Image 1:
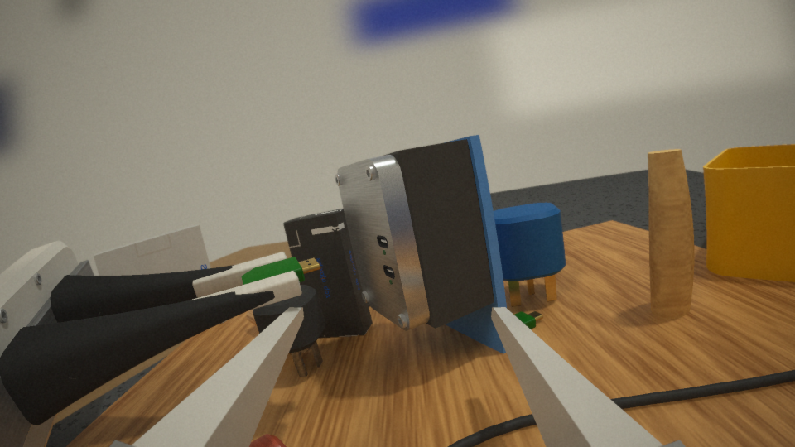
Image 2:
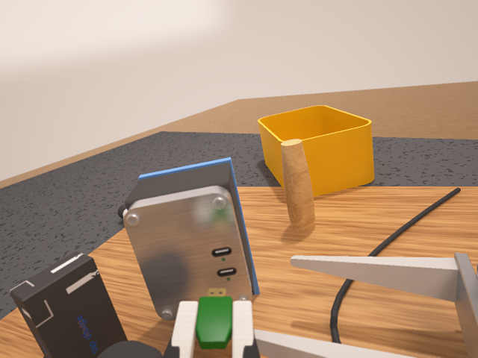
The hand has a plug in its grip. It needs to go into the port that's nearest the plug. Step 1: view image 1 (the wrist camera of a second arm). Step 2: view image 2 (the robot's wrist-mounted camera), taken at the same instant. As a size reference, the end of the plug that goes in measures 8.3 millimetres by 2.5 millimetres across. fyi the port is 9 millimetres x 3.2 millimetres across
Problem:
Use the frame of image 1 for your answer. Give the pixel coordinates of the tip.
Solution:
[317, 263]
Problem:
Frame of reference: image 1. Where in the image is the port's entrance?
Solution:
[382, 241]
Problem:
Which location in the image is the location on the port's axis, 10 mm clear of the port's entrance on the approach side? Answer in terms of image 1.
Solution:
[359, 248]
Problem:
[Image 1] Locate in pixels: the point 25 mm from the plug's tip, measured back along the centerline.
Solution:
[254, 281]
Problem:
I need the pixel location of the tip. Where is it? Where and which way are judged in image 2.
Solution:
[216, 290]
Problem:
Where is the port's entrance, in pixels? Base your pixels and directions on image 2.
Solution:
[221, 252]
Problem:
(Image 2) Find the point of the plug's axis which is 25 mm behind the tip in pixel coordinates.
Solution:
[213, 335]
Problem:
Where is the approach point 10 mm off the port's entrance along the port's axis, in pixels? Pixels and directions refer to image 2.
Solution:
[221, 263]
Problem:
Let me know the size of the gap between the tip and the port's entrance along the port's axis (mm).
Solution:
27 mm
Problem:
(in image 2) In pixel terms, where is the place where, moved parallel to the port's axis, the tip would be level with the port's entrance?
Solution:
[218, 254]
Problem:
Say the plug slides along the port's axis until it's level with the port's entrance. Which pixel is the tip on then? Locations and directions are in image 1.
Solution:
[381, 244]
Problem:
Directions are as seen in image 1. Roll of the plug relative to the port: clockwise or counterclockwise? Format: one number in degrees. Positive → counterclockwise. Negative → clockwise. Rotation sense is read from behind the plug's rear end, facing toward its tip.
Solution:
-11
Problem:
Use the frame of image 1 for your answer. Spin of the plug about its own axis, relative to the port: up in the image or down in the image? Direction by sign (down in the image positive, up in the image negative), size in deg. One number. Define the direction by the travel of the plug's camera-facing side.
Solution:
11
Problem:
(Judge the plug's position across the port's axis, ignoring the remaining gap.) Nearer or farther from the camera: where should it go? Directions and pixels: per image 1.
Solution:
nearer
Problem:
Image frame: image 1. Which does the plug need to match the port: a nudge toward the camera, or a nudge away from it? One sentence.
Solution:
It needs a nudge toward the camera.
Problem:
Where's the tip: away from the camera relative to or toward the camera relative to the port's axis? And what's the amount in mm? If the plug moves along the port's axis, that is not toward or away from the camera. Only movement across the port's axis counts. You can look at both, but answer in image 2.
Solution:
Away, 2 mm
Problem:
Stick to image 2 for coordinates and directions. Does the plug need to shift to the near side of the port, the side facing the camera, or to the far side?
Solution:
near
